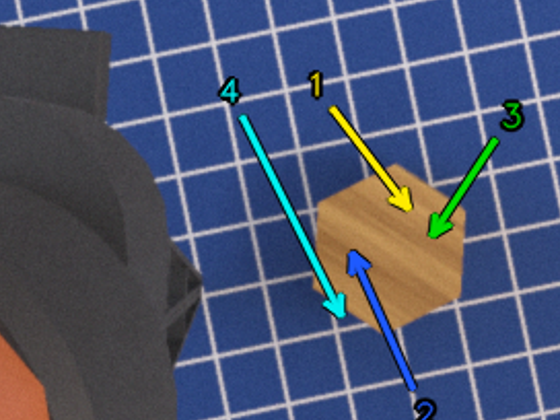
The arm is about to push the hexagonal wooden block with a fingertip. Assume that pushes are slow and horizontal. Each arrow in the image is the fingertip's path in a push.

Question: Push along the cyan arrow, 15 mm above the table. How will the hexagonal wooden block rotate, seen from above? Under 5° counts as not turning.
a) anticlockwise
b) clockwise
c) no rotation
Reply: a
